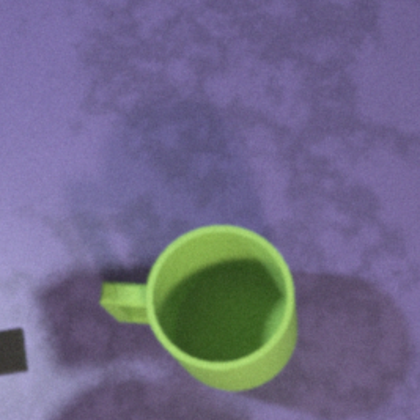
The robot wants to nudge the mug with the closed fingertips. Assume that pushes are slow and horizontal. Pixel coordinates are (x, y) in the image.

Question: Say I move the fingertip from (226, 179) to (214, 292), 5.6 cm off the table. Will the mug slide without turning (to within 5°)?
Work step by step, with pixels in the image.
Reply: In the image, it goes mostly down.
The center of mass is at (218, 314). Projected to the push's height, it's at (214, 306).
The push's line passes through the center of mass.
Pushing down, through the center of mass, slides it with almost no turn.
Answer: Yes
